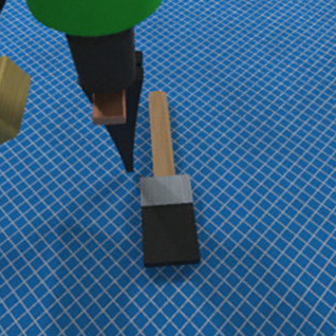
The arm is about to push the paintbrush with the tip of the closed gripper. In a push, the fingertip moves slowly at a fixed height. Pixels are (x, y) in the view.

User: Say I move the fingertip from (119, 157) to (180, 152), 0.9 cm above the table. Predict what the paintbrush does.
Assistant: It slides, and turns clockwise by about 20° (seen from above).
